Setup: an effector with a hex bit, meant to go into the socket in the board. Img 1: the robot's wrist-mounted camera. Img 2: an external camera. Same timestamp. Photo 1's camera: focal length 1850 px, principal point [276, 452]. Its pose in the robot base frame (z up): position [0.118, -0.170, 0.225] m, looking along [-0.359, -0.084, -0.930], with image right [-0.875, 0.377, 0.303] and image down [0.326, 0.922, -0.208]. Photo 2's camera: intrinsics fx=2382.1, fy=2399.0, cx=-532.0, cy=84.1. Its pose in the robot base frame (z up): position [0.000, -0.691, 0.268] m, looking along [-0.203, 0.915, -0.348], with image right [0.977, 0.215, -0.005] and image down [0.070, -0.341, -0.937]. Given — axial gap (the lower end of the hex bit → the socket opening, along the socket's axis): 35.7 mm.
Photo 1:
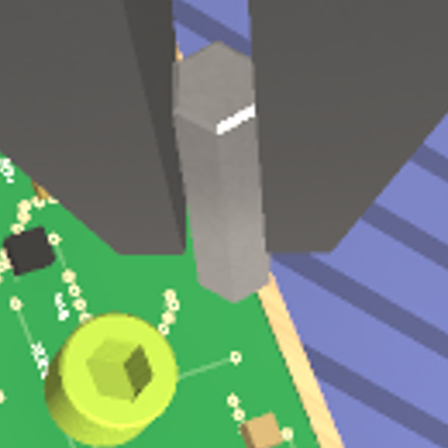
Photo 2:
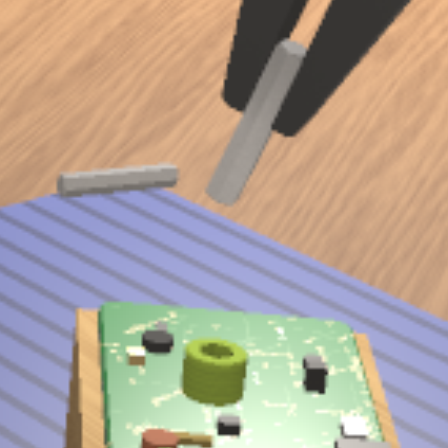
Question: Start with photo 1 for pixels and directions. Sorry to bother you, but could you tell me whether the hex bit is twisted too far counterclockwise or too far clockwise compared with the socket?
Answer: Clockwise
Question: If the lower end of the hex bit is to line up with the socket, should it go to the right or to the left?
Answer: Left
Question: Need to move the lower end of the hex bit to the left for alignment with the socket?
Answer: Yes
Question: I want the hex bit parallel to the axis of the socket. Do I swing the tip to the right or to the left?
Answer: Left
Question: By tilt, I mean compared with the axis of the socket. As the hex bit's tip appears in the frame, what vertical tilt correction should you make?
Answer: Tip tilted up
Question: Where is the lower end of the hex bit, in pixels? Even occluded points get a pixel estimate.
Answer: [234, 266]
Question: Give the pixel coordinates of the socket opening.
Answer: [120, 369]
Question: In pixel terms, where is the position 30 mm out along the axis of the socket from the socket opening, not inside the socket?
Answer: [191, 289]
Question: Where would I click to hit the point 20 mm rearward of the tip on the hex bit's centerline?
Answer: [226, 181]
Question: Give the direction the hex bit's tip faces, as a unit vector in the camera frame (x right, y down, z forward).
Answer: [0.01, 0.25, 0.97]
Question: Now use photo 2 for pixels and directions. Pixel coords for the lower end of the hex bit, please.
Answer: [221, 196]
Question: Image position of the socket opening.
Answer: [216, 350]
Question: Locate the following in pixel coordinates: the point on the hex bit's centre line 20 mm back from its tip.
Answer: [259, 119]
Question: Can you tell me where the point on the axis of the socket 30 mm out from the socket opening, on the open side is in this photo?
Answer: [231, 223]
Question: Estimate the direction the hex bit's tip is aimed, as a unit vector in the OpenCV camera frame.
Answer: [-0.23, 0.82, 0.53]
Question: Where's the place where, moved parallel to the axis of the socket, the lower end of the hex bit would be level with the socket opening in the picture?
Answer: [203, 348]
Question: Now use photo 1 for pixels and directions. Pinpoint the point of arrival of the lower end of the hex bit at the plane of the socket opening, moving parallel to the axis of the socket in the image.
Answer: [142, 364]
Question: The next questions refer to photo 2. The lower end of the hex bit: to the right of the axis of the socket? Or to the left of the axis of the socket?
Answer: Left
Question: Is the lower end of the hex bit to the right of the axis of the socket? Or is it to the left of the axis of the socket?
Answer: Left
